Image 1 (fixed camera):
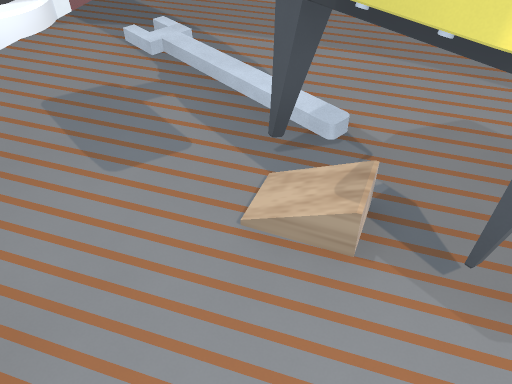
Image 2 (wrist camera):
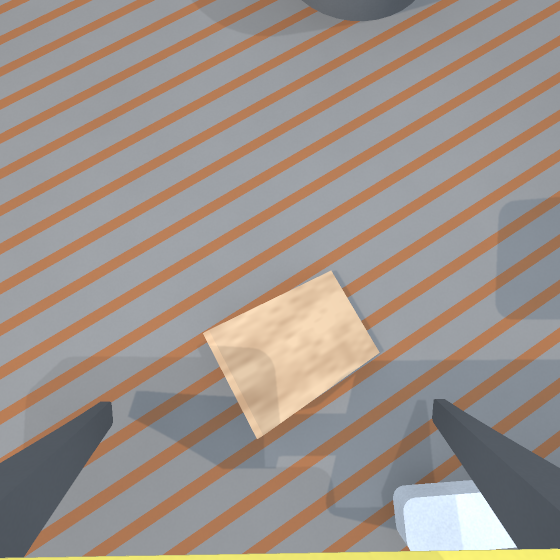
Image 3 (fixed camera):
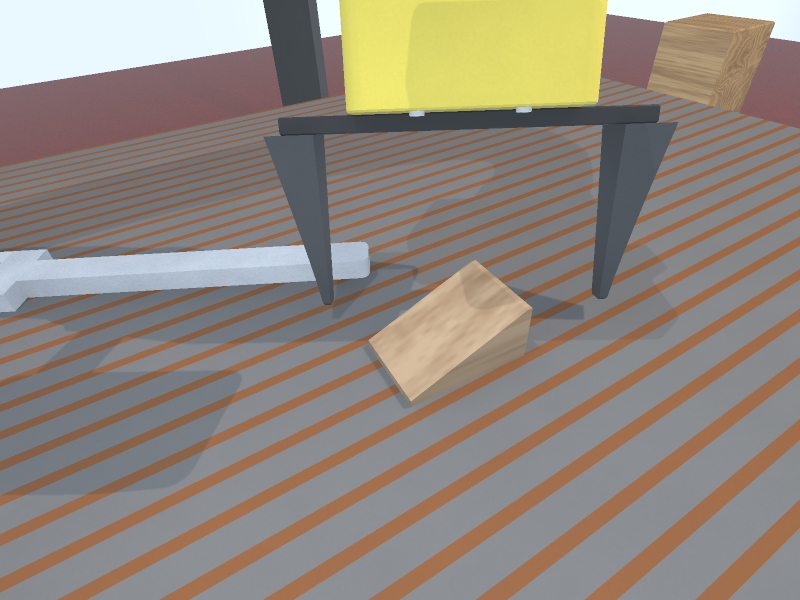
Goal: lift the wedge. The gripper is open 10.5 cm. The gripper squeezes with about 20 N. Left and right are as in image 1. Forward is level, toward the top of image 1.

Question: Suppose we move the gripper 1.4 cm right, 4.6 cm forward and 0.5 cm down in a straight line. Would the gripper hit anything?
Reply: Yes
